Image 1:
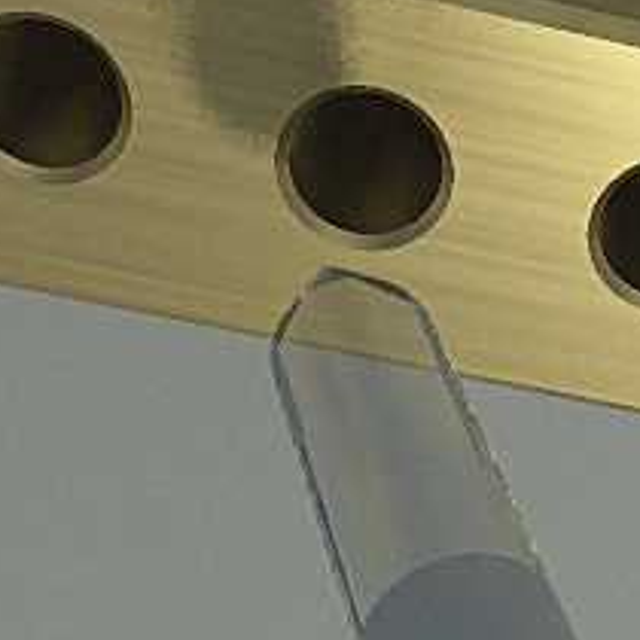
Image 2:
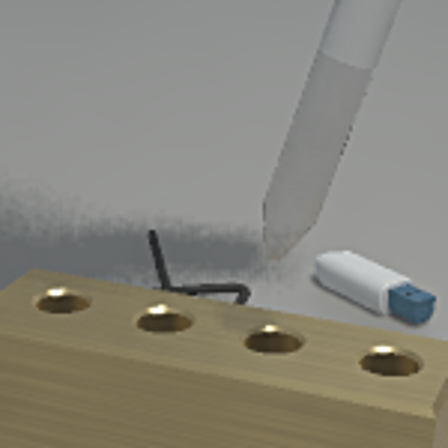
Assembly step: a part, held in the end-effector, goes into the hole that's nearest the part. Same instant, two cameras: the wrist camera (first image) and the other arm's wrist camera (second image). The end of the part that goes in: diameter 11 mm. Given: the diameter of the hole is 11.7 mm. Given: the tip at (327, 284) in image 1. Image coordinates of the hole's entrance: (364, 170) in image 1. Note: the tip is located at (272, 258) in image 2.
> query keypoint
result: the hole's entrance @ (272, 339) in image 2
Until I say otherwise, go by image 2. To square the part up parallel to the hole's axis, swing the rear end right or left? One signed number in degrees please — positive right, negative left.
-16
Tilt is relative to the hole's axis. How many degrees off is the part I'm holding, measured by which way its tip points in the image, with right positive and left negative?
-16°
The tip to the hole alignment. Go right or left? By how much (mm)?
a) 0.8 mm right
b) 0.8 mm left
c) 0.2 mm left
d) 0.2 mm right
a
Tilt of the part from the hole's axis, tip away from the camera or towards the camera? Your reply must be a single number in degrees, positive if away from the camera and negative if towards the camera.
1
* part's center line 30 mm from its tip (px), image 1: (418, 522)
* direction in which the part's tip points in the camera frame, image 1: [-0.28, -0.59, 0.76]
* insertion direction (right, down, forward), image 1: [0.00, -0.63, 0.78]
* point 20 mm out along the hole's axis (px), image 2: (277, 248)
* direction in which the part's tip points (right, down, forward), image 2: [-0.27, 0.83, 0.49]
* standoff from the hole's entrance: 17.7 mm
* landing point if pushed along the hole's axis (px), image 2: (268, 339)
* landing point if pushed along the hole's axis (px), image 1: (353, 170)
